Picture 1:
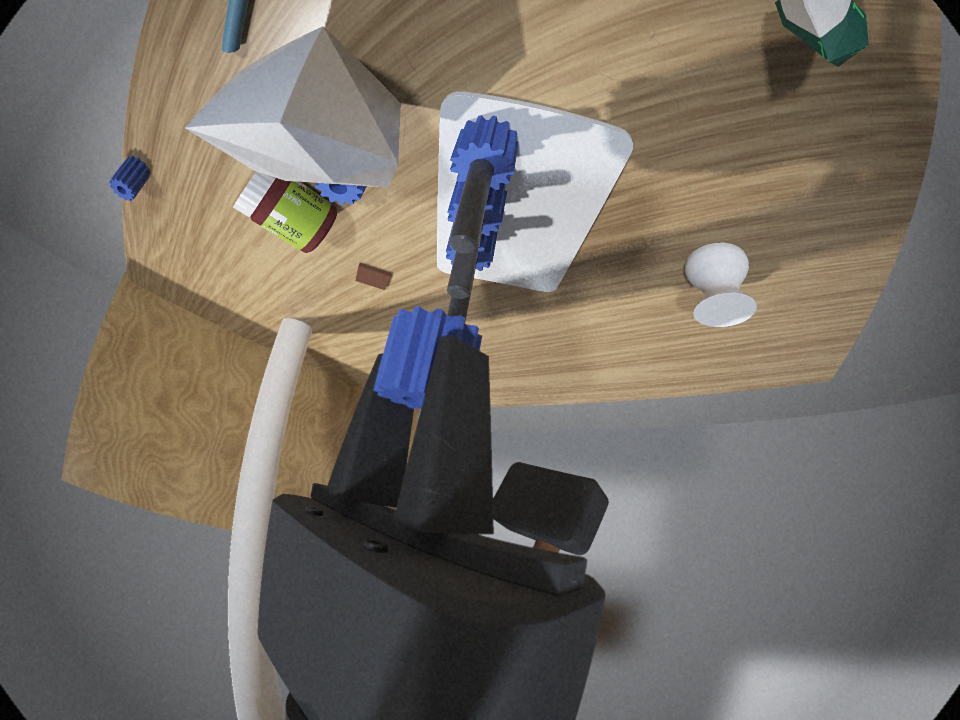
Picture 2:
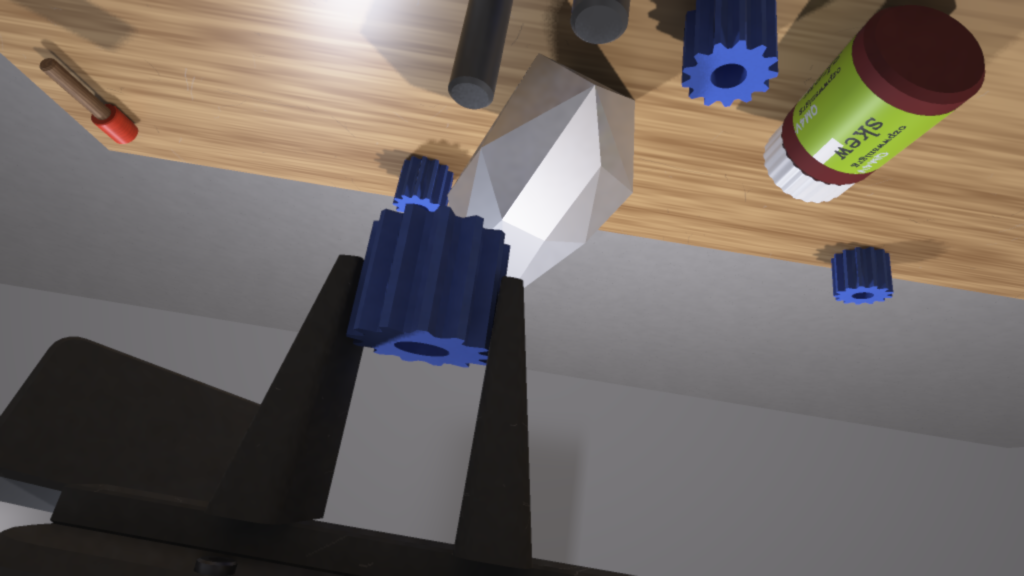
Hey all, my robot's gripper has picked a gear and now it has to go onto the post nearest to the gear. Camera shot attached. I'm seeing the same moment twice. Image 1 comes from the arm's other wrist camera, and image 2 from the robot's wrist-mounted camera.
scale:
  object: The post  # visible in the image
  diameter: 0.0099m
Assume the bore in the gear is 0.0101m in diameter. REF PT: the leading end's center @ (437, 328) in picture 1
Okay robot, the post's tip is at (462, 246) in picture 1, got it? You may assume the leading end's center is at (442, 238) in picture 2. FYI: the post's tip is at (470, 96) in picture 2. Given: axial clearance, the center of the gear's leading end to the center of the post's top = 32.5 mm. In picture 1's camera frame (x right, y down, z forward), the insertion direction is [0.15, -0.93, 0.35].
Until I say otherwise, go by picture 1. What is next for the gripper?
Move the gear 2.0 mm to the right and 1.2 mm away from the viewer. Then slide it straight on.
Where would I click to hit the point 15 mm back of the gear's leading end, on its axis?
(426, 376)
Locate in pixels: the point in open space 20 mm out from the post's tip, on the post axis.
(451, 295)
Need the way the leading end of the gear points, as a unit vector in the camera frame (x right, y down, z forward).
[0.17, -0.93, 0.33]
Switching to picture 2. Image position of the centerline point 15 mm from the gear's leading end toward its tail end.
(429, 310)
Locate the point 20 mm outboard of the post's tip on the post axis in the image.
(452, 176)
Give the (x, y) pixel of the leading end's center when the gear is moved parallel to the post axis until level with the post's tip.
(472, 104)
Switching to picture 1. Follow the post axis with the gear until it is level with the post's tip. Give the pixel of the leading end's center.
(457, 242)
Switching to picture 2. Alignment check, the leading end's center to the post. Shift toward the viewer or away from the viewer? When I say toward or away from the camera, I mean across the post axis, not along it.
toward
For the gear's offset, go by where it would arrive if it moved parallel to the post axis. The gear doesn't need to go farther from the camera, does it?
No, it doesn't.
